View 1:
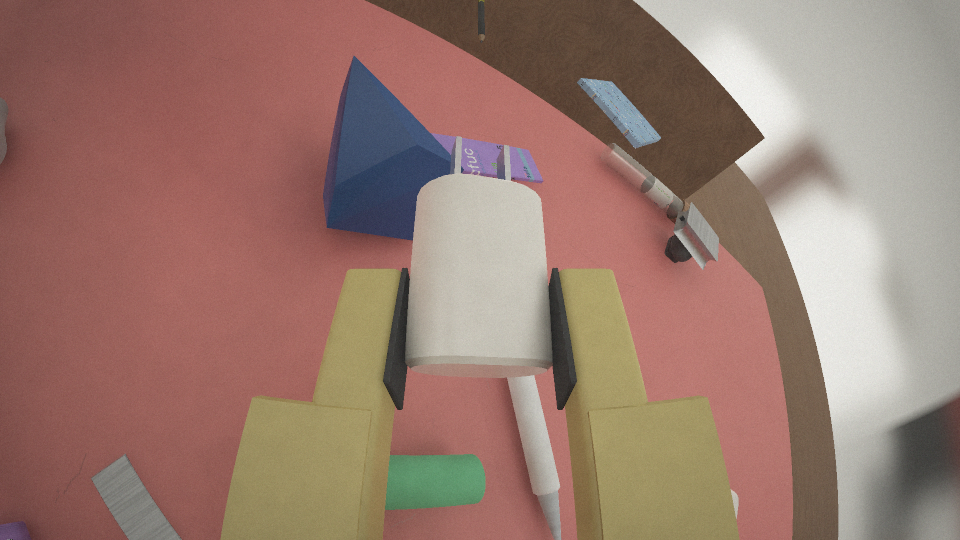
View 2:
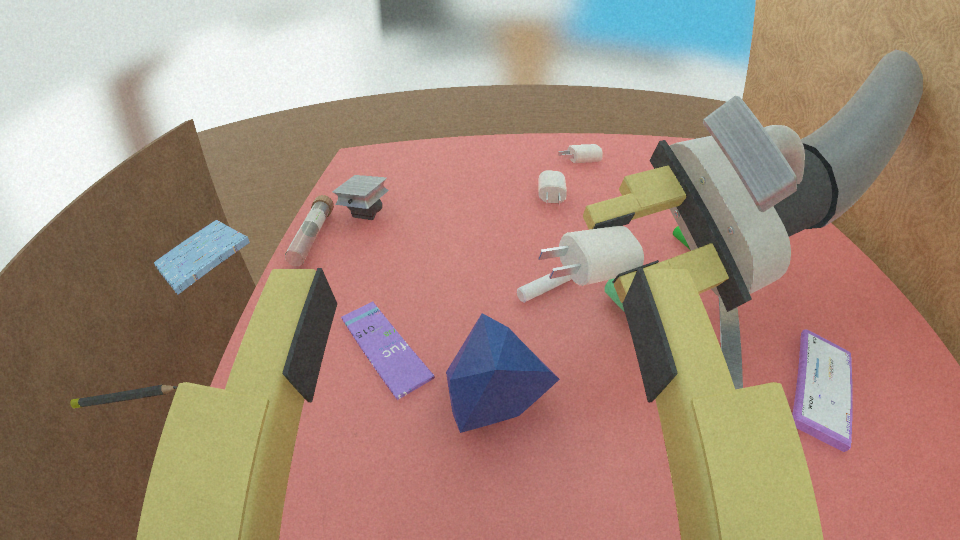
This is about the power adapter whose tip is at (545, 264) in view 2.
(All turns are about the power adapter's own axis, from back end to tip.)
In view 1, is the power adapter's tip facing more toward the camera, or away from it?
Away
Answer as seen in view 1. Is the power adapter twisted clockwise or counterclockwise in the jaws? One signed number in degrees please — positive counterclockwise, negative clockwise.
-15
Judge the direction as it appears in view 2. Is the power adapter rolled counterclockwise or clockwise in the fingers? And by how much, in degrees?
Counterclockwise, 15°
